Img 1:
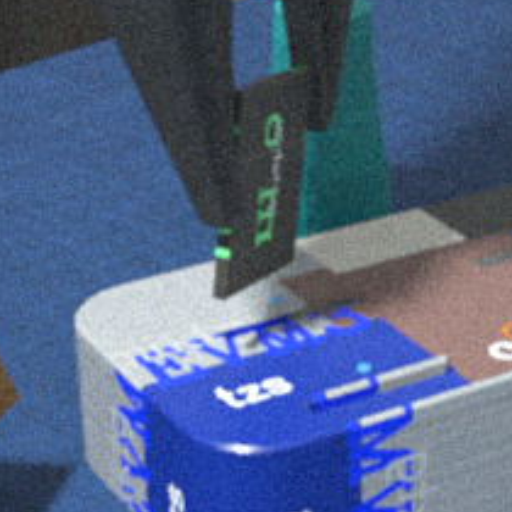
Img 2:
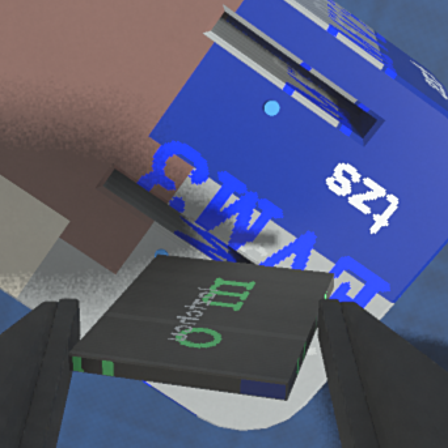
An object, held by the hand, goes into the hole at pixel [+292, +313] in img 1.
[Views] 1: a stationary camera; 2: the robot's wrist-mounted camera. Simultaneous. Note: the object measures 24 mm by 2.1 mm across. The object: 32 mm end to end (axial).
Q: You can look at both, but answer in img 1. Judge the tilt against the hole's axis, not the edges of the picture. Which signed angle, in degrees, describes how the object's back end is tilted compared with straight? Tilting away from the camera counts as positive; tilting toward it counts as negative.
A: +7.8°
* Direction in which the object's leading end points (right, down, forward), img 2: [0.27, -0.32, 0.91]
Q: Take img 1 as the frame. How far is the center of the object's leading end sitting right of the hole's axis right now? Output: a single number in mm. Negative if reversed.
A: -6
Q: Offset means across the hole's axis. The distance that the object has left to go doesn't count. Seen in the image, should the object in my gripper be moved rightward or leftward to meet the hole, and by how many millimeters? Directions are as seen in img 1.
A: Rightward, 6 mm
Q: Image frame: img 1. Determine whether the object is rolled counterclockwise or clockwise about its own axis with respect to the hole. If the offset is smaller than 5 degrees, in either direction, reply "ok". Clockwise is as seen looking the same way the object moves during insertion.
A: Counterclockwise
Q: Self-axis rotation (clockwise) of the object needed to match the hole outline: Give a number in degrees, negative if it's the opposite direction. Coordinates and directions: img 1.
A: 34.4
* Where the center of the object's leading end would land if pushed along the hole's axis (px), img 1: (256, 337)
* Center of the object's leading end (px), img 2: (244, 270)
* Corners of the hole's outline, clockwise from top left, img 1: (218, 328), (353, 291), (364, 298), (228, 336)
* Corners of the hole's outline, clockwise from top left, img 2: (113, 169), (260, 269), (247, 285), (101, 187)
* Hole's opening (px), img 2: (181, 228)
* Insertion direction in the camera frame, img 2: [0.10, -0.37, 0.93]
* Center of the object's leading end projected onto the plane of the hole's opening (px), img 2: (248, 242)
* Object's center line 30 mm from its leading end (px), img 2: (179, 369)
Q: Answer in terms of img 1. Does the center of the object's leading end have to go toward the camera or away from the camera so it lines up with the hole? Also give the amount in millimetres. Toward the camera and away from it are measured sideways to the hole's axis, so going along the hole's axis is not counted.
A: Away, 8 mm
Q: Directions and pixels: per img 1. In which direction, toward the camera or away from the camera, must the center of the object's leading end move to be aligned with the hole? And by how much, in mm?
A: Away, 8 mm
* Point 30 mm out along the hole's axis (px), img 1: (288, 139)
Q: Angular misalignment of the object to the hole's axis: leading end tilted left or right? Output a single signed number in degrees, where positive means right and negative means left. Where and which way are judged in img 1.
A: -6.3
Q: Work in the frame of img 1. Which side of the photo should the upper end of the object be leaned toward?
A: The left.
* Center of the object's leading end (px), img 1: (254, 280)
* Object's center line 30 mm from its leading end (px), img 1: (271, 90)
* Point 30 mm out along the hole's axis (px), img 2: (151, 322)
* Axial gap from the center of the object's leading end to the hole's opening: 10 mm
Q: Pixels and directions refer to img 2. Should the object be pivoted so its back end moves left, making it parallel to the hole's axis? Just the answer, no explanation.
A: No
